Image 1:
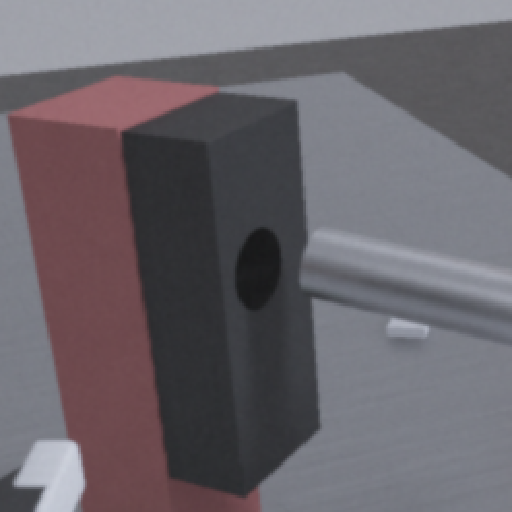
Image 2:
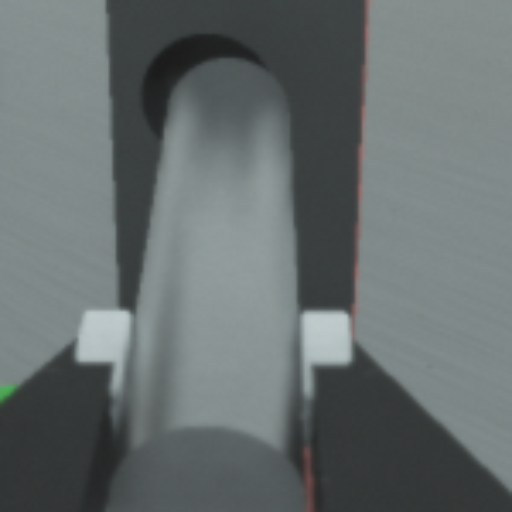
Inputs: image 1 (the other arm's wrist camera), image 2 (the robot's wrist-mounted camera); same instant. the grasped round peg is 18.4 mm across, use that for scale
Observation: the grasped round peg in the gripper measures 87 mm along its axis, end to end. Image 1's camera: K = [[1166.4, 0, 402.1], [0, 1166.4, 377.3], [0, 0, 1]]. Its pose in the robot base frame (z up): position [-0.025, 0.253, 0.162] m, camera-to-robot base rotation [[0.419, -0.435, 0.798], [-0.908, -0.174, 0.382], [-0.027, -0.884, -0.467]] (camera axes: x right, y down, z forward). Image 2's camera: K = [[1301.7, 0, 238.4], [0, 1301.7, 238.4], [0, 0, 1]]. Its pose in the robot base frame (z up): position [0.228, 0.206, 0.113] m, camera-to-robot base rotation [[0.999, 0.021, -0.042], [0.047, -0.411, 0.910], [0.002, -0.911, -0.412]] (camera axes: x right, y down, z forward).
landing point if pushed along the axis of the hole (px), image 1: [267, 254]
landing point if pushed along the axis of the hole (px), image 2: [236, 85]
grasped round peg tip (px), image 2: [228, 115]
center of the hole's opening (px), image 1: [258, 269]
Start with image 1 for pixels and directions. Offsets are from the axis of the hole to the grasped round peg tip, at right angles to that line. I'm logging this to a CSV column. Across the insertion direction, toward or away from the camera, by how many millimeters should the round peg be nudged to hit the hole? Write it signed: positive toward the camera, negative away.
3.1
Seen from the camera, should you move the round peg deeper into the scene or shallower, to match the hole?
Shallower
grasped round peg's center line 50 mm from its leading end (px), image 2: [218, 290]
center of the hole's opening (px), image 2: [208, 99]
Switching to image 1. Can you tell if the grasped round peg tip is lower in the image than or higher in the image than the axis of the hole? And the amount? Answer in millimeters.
higher, 4.3 mm
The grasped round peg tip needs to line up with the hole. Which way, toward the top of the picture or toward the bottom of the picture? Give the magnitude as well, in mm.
down, 4.3 mm
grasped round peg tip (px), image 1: [316, 262]
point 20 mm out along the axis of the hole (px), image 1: [325, 281]
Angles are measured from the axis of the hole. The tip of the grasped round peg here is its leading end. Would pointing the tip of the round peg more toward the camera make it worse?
Yes
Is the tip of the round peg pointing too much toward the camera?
Yes
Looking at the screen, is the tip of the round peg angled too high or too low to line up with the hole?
Too high
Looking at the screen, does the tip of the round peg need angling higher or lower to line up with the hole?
Lower
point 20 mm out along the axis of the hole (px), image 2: [194, 141]
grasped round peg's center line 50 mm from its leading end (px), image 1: [501, 306]
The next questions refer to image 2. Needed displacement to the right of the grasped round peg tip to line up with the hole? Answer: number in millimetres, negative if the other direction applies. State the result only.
-3.8
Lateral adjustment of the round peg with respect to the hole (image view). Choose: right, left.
Left
